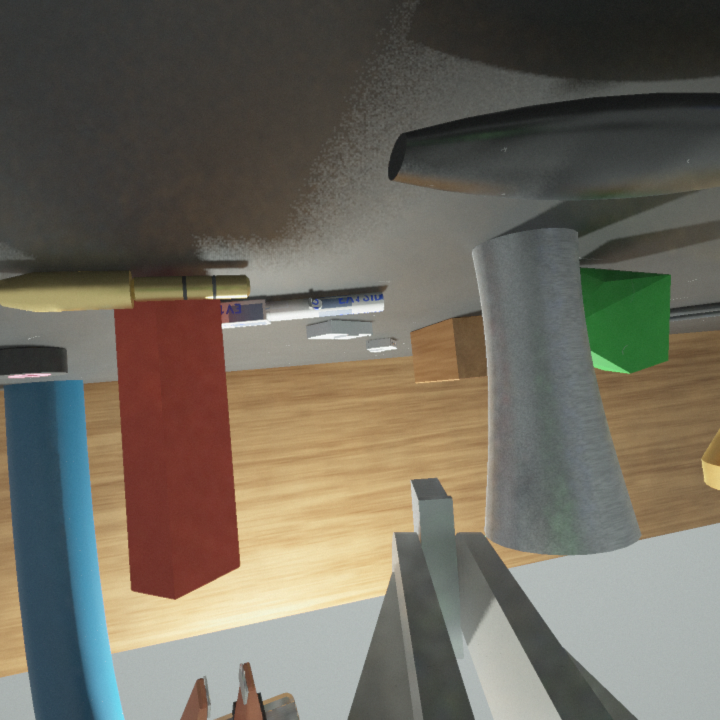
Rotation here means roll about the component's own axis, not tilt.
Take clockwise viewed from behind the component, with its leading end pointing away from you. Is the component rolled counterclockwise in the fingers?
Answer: Yes
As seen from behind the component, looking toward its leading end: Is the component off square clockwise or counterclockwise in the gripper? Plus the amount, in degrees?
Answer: Counterclockwise, 4°
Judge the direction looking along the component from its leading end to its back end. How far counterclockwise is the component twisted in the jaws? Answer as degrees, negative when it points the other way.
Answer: -4
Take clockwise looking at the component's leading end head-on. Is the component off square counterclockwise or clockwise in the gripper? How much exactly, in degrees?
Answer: Clockwise, 4°
